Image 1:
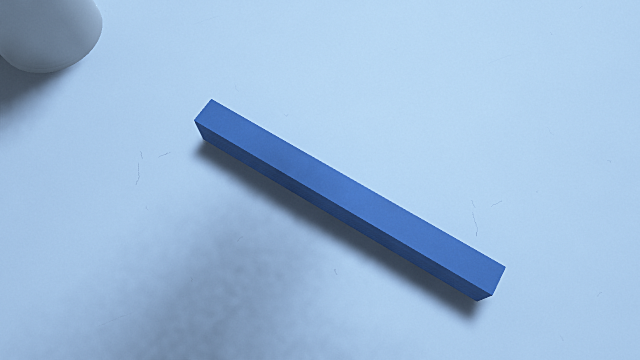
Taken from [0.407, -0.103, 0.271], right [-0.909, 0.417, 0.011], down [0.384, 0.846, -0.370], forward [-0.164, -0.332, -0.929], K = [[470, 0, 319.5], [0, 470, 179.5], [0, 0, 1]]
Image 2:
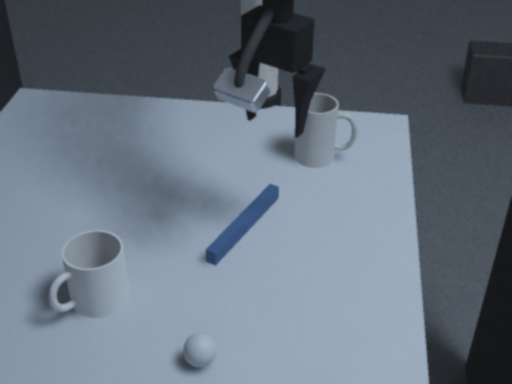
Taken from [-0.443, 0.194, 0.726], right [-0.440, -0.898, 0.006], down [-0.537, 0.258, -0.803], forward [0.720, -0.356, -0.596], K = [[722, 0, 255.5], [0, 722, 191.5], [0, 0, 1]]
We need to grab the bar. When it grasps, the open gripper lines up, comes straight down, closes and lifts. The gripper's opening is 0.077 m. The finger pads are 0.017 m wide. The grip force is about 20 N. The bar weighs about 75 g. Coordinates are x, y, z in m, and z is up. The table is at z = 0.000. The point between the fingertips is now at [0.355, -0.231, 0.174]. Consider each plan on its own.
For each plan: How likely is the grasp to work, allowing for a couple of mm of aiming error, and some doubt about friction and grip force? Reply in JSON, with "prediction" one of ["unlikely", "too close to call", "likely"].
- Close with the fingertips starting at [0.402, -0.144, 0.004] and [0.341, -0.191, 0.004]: {"prediction": "likely"}
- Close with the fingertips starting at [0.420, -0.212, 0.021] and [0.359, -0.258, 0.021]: {"prediction": "likely"}
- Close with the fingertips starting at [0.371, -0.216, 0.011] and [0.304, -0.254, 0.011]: {"prediction": "unlikely"}
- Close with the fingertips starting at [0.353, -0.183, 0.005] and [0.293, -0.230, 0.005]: {"prediction": "unlikely"}
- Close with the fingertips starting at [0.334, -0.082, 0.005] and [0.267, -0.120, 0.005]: {"prediction": "likely"}
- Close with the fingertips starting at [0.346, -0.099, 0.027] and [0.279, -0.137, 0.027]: {"prediction": "unlikely"}
